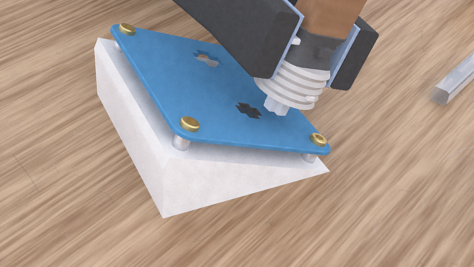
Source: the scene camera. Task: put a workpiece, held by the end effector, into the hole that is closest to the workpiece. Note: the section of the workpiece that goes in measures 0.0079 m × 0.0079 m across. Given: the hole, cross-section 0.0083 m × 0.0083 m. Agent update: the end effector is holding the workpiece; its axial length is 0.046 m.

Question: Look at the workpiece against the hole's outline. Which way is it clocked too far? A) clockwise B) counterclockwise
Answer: B

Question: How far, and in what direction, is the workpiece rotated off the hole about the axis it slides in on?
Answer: 8 degrees counterclockwise

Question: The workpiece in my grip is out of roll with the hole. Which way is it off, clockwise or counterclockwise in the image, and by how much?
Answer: Counterclockwise, by 8°.

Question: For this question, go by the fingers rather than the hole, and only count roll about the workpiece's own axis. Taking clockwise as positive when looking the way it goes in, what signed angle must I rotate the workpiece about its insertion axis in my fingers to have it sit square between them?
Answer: 8°

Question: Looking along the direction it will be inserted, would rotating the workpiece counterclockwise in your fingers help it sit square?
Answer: No

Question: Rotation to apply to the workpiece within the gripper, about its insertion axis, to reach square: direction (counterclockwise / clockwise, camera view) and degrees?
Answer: clockwise, 8°

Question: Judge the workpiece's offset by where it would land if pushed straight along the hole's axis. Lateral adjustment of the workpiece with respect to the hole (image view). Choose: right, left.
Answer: Left

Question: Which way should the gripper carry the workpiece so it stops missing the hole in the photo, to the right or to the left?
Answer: It should carry it to the left.

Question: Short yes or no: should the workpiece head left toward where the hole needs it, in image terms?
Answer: Yes
